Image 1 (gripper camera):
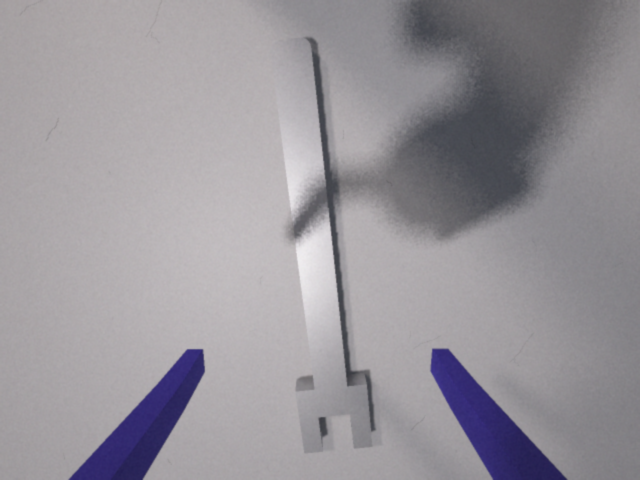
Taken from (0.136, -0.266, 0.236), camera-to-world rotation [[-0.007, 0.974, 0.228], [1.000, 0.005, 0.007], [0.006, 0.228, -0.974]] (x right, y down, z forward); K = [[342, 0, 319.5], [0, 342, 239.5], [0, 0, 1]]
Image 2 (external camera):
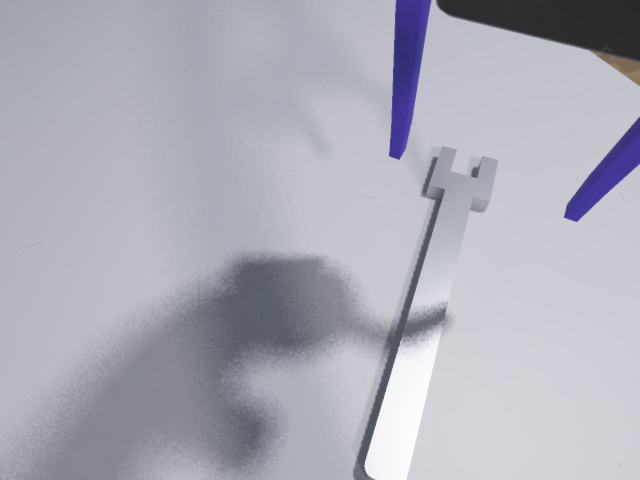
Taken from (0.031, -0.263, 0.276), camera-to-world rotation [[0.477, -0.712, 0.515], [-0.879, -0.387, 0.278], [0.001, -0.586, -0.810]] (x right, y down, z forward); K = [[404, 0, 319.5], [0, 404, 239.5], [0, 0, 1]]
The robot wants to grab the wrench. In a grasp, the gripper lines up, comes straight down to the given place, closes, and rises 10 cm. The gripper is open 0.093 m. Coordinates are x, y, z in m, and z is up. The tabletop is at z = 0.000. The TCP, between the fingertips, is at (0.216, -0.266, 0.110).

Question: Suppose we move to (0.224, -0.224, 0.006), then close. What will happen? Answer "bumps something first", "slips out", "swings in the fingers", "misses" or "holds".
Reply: bumps something first

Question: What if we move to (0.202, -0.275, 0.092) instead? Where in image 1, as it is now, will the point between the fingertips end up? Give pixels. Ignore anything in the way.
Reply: (297, 309)

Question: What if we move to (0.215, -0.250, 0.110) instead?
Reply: (356, 358)
